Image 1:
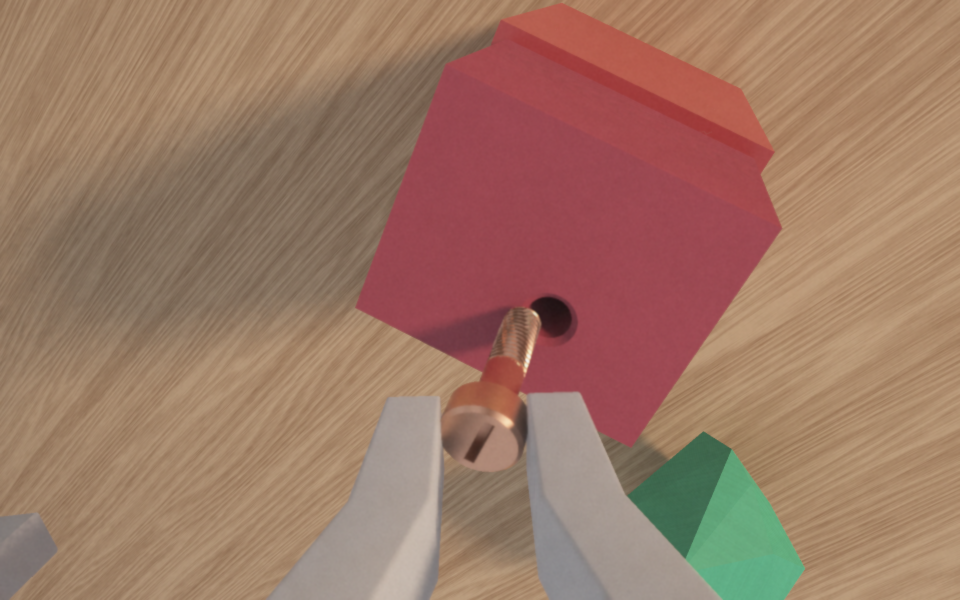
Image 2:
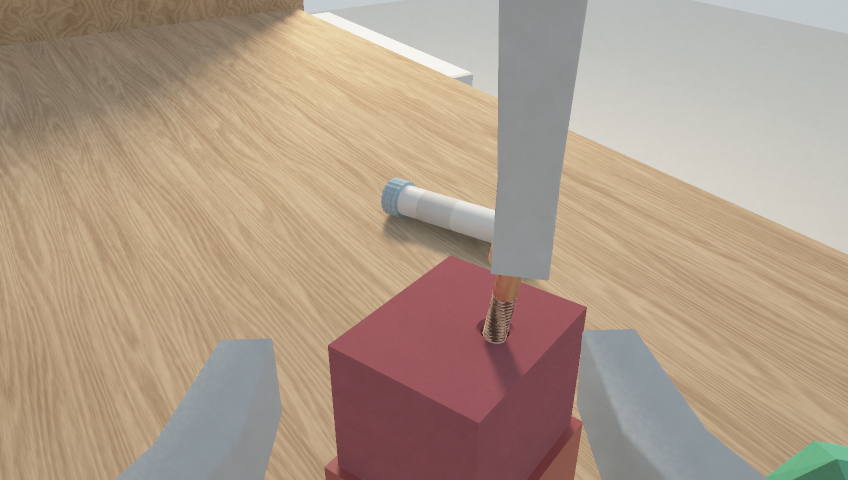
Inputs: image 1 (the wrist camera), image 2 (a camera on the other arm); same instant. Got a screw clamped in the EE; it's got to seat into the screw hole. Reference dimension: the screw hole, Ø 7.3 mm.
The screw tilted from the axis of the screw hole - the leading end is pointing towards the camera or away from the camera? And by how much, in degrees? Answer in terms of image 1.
towards, 8 degrees
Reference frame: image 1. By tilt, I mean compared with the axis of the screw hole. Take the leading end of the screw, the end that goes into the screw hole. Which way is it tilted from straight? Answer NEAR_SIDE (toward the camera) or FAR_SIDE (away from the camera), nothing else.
NEAR_SIDE
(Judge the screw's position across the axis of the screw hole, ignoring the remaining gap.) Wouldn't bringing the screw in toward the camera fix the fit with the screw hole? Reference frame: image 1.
Yes
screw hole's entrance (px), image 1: x=547, y=320
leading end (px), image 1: x=522, y=321
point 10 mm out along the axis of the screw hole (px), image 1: x=536, y=350
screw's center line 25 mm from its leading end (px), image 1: x=483, y=428
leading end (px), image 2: x=494, y=336
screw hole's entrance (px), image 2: x=495, y=328
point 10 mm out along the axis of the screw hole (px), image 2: x=497, y=295
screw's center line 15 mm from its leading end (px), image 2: x=506, y=287
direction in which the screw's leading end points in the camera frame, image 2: [-0.14, 0.83, 0.53]
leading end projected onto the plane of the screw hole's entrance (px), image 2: x=494, y=338
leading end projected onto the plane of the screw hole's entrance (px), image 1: x=523, y=319
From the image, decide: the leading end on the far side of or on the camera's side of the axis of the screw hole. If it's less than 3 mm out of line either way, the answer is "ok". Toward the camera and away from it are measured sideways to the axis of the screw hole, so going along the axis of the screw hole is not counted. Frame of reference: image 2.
camera's side
